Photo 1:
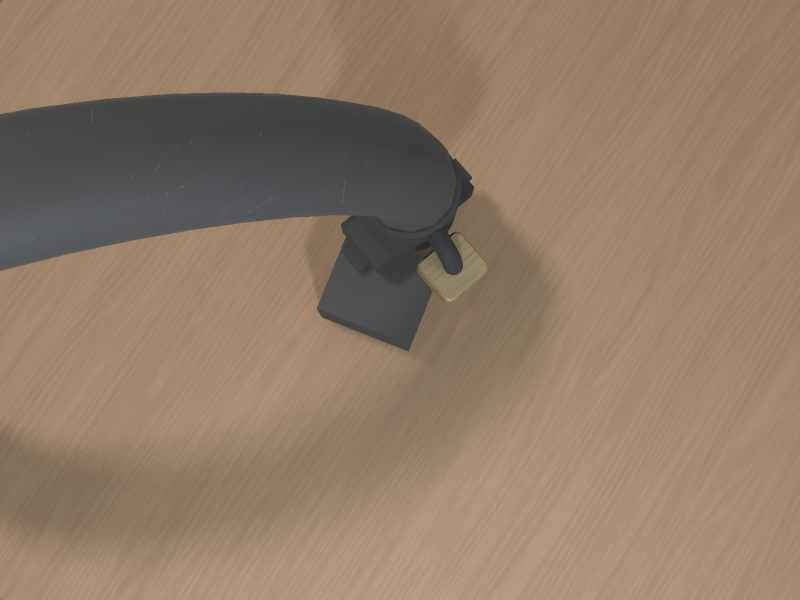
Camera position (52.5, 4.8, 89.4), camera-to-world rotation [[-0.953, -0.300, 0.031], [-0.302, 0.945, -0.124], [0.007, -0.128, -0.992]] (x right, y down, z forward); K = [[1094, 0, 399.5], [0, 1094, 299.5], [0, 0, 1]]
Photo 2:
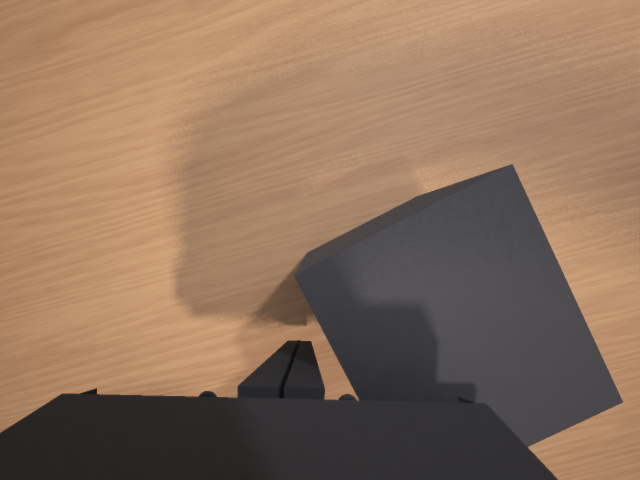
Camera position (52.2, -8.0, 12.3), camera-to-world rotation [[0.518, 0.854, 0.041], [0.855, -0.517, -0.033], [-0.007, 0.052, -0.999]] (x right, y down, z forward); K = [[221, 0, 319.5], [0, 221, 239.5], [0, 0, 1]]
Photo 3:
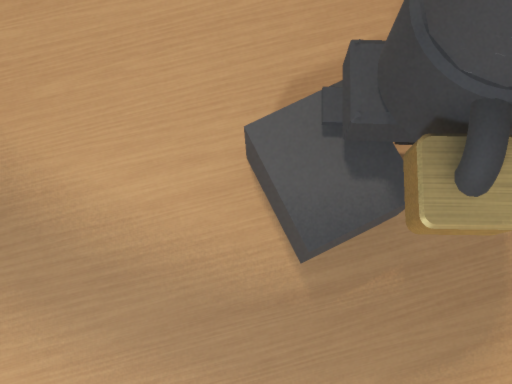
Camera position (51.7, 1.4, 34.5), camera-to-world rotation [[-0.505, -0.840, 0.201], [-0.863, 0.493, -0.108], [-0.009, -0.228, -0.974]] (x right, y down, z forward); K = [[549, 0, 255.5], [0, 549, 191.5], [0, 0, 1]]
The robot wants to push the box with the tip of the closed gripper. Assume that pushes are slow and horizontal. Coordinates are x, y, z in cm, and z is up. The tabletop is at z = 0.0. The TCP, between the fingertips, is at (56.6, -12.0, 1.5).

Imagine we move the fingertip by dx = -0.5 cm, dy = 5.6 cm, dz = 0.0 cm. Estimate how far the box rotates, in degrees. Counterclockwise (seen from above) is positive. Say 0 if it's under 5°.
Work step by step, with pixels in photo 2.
The push goes from (299, 344) to (391, 278).
In photo 2, it goes mostly right.
The center of mass is at (415, 303). Projected to the push's height, it's at (402, 293).
The push's line passes above the center of mass.
Pushing right, above the center of mass, turns it clockwise.
Answer: -29

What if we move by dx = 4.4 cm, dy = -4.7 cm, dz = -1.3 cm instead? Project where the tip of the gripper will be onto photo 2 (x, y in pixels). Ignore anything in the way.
(272, 436)

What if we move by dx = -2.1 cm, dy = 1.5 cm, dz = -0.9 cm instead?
(304, 290)

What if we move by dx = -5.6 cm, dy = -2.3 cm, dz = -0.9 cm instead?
(208, 270)
